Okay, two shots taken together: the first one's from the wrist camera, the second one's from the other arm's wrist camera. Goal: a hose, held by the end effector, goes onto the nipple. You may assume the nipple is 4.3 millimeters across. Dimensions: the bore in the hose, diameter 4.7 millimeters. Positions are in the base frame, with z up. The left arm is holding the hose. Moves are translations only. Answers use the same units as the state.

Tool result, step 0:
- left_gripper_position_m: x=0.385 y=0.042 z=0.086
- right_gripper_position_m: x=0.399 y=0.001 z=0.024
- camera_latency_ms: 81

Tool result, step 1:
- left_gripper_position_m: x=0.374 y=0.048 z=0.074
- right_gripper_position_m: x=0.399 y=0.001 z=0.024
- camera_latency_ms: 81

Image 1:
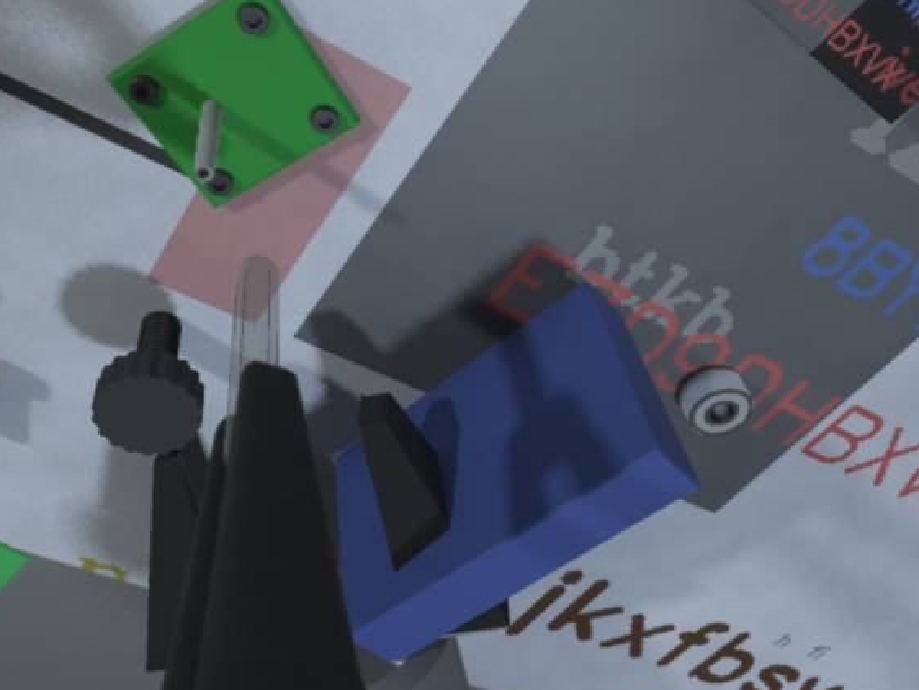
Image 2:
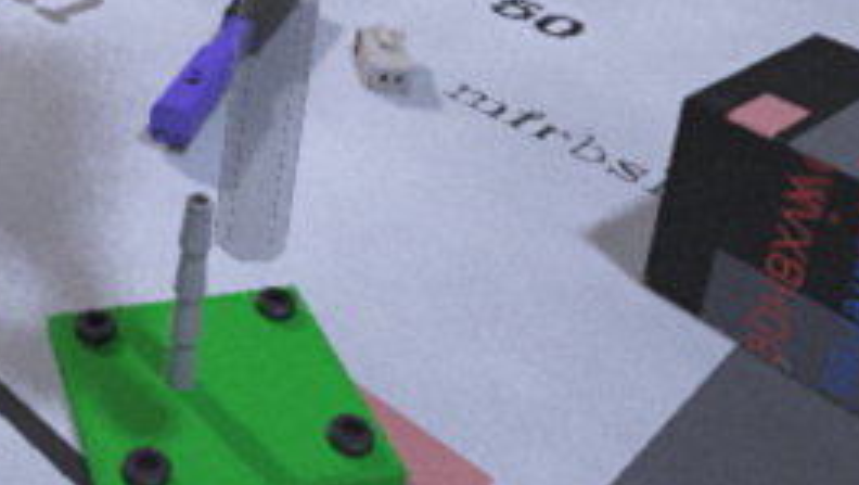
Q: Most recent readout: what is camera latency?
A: 81 ms
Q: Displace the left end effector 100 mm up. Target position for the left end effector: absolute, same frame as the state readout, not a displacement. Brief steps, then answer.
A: Now at x=0.374 y=0.048 z=0.074
Move by x=0.000 y=0.000 z=0.100
x: 0.374 + 0.000 = 0.374
y: 0.048 + 0.000 = 0.048
z: 0.074 + 0.100 = 0.174
Answer: x=0.374 y=0.048 z=0.174
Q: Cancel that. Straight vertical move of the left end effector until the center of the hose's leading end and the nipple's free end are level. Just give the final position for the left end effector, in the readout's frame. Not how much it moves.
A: x=0.374 y=0.048 z=0.067
